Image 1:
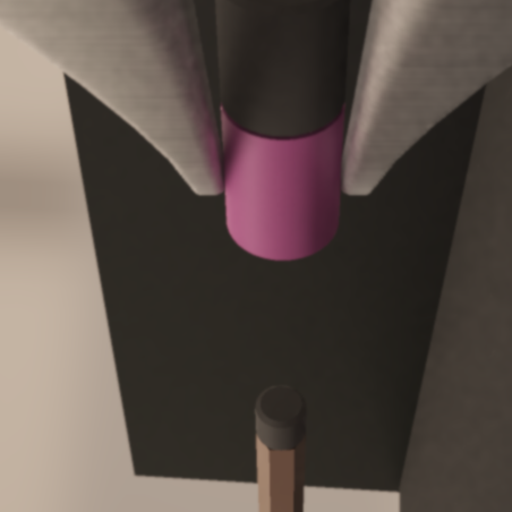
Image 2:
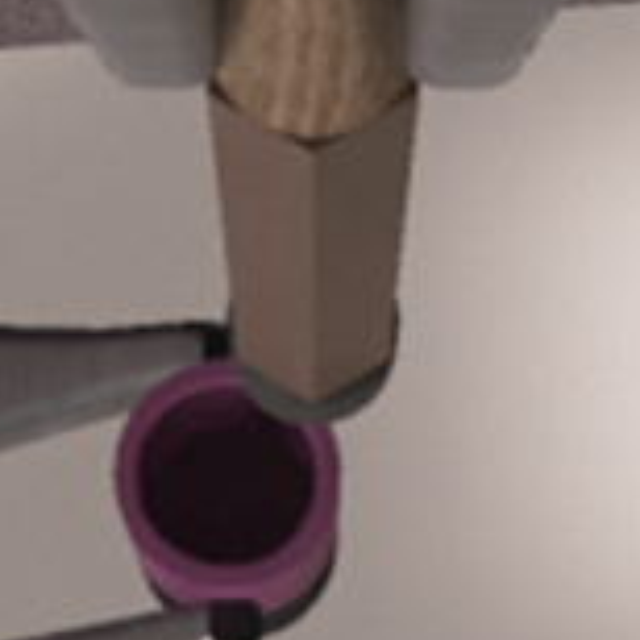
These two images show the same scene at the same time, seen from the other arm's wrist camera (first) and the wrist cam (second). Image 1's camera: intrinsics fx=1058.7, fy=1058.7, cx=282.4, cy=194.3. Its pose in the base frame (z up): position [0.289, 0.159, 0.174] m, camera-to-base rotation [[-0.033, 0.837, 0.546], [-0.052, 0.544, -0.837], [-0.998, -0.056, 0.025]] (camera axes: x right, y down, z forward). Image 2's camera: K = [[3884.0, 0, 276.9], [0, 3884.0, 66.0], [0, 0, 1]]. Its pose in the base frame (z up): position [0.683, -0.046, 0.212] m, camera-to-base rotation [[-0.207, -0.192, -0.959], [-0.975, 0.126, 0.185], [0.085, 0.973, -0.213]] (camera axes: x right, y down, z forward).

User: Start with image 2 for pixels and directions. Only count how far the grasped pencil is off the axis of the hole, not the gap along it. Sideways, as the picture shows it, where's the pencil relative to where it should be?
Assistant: Too far right
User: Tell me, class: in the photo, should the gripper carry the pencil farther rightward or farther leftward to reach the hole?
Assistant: It should carry it farther leftward.
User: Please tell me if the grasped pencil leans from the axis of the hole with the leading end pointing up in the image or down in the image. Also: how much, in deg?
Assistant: 0°
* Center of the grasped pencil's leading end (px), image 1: (281, 403)
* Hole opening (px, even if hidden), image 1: (282, 218)
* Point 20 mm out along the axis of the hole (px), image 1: (282, 298)
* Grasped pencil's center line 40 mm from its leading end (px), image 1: (281, 502)
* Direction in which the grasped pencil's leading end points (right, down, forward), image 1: [0.00, -0.71, -0.70]
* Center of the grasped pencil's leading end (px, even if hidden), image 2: (313, 344)
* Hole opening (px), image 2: (227, 472)
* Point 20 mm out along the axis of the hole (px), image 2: (221, 436)
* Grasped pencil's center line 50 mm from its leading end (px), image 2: (313, 180)
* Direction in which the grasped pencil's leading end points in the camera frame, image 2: [0.01, 0.24, 0.97]
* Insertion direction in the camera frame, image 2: [0.01, 0.24, 0.97]
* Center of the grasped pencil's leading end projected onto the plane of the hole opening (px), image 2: (313, 475)
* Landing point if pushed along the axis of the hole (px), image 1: (280, 189)
